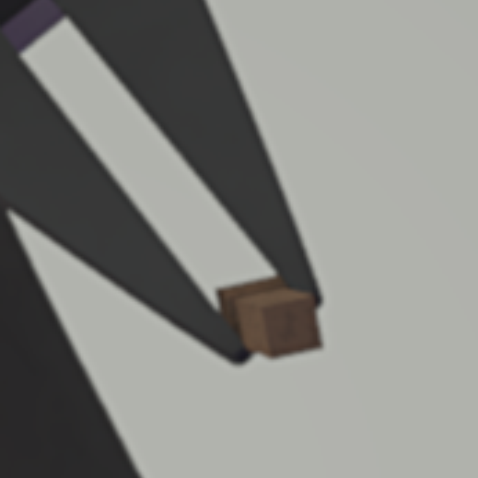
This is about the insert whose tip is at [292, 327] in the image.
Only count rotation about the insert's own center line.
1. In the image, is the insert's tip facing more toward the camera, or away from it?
Toward
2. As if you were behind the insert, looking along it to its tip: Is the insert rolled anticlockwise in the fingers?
Yes
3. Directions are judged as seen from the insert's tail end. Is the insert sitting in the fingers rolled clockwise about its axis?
No
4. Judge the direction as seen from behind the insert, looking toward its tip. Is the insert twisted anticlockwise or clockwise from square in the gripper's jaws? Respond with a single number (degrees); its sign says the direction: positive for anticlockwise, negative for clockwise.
26
